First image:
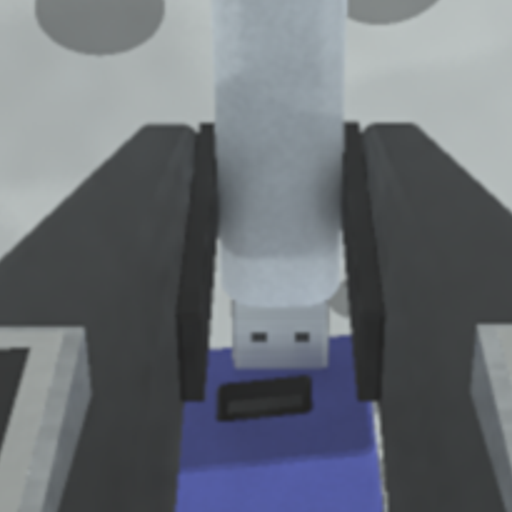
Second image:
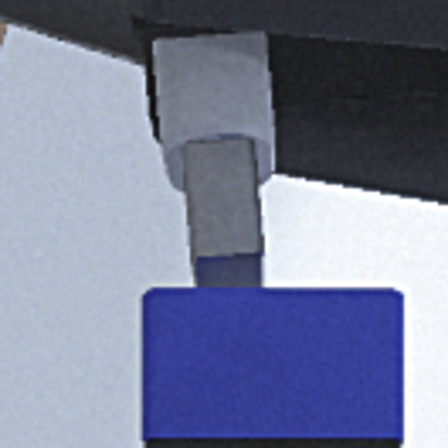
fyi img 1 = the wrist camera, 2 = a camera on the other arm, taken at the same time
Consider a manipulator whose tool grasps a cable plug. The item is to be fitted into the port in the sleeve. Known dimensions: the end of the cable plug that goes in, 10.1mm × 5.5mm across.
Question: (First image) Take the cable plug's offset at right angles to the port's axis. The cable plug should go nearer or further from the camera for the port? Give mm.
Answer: Nearer, 3 mm.

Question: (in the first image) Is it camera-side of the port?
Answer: No.

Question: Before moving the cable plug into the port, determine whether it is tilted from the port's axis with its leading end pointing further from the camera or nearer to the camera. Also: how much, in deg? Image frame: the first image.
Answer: 4° nearer

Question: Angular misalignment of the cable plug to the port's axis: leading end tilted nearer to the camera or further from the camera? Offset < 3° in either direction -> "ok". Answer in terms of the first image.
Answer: Nearer

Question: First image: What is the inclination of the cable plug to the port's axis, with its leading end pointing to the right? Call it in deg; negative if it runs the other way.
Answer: -8

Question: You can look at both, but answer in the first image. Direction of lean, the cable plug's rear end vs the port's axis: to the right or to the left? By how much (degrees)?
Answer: 8° right

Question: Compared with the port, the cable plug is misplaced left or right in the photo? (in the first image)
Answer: Right

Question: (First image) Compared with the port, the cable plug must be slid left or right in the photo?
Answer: Left
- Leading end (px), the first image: (280, 353)
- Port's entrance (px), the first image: (264, 398)
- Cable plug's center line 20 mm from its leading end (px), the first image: (279, 192)
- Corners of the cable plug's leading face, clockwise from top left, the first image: (234, 338), (326, 337), (328, 369), (232, 370)
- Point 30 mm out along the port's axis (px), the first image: (217, 168)
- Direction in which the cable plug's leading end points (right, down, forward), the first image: [0.00, 0.87, 0.49]
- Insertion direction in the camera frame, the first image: [0.13, 0.81, 0.57]
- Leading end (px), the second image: (230, 281)
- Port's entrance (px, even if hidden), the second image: (273, 317)
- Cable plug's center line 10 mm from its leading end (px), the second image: (219, 154)
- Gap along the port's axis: 3 mm
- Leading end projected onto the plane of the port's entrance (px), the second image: (230, 323)
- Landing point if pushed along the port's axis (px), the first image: (284, 374)

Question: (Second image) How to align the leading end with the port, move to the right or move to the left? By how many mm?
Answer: 3 mm right

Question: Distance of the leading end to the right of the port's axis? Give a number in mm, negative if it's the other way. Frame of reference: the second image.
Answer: -3
